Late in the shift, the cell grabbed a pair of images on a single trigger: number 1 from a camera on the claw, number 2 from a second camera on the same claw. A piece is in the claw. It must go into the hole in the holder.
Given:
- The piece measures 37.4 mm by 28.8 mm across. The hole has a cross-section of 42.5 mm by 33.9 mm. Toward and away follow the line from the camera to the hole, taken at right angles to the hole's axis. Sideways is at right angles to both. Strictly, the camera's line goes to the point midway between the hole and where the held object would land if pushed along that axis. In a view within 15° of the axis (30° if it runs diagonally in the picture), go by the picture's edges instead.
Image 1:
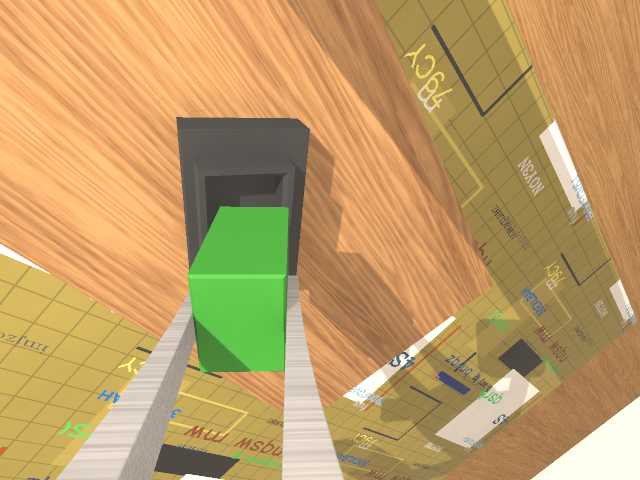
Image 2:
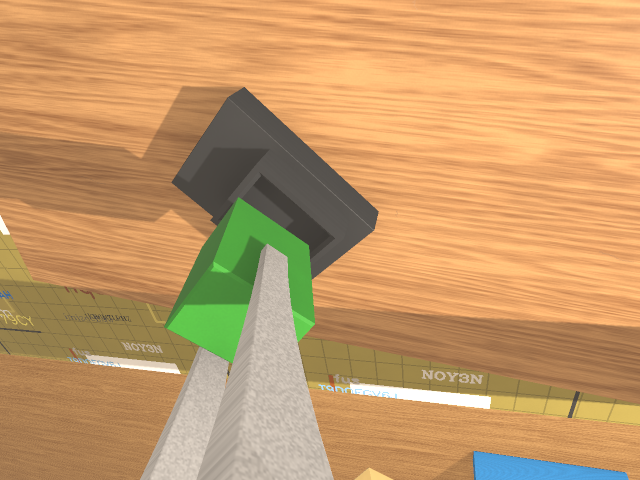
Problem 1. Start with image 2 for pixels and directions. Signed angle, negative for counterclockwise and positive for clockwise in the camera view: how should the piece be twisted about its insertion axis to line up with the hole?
3°

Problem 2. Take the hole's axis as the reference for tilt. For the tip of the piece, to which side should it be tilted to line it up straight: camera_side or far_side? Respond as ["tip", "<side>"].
["tip", "camera_side"]

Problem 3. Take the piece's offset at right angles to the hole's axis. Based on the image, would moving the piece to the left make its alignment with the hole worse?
Yes

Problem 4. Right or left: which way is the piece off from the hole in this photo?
It's off to the left.

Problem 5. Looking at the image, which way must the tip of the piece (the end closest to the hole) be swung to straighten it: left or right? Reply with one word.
right
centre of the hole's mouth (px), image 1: (247,220)
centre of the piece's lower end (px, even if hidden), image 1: (256,245)
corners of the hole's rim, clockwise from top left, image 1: (209,180), (284,177), (279,253), (213,261)
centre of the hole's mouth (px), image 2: (274,229)
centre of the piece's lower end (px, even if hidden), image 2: (256,245)
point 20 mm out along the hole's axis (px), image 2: (260,252)
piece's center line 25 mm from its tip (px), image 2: (250,272)
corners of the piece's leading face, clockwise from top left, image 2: (239,199), (305,244), (271,286), (205,245)
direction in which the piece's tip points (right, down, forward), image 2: [-0.05, -0.44, 0.90]
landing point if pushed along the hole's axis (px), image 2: (269,224)
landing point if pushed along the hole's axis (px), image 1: (248,226)

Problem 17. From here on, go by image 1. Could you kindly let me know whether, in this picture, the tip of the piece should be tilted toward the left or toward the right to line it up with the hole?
The tip should be tilted toward the left.

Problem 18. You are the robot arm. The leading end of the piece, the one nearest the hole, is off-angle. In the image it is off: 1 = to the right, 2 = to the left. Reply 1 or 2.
1
